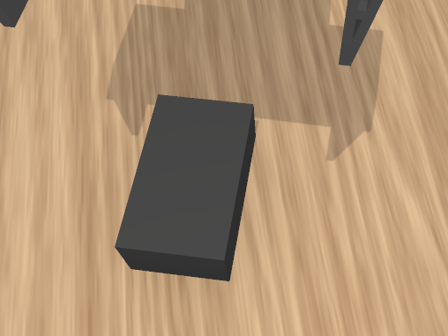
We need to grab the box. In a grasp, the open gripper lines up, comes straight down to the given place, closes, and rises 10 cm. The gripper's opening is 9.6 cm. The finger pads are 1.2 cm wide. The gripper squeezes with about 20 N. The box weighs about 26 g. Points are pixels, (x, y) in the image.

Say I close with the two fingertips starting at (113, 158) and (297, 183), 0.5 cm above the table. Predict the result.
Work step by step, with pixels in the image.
Way in: clear.
The fingers overlap it by 2.1 cm from their tips.
Width at the pads: 4.7 cm
Once gripped, the pads press on it head-on.
Weight: about 26 g
Center of mass: (192, 185), 1.4 cm horizontally from the middle of where it's gripped
The pads can hold that.
Answer: It's held firmly, and lifts cleanly.
